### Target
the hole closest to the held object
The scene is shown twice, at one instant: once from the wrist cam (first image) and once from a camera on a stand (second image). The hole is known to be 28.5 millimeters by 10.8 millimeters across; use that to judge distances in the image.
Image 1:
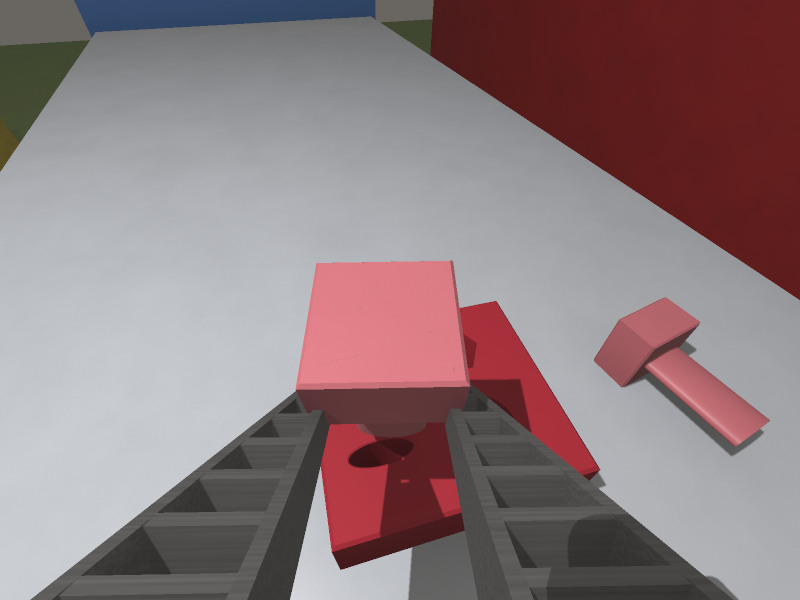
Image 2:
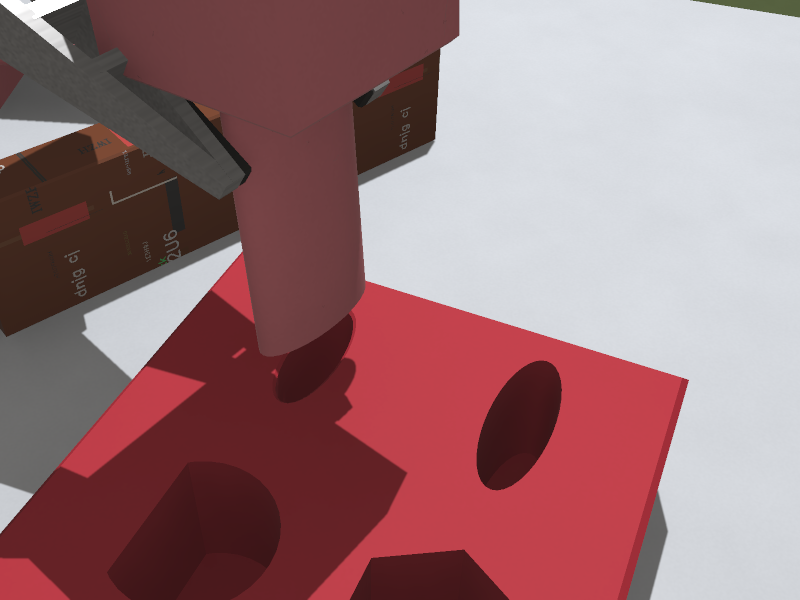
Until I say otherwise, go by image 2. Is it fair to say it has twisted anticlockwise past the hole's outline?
No
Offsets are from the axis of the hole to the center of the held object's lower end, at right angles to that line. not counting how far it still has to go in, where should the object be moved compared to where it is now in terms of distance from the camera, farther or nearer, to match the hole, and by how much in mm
farther, 6 mm
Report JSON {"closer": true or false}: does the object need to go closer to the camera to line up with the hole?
{"closer": false}
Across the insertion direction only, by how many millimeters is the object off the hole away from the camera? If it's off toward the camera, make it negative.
-6 mm
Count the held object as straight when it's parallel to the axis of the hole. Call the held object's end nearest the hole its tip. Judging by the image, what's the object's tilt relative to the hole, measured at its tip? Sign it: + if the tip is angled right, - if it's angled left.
3°
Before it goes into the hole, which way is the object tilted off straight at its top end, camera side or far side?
Far side
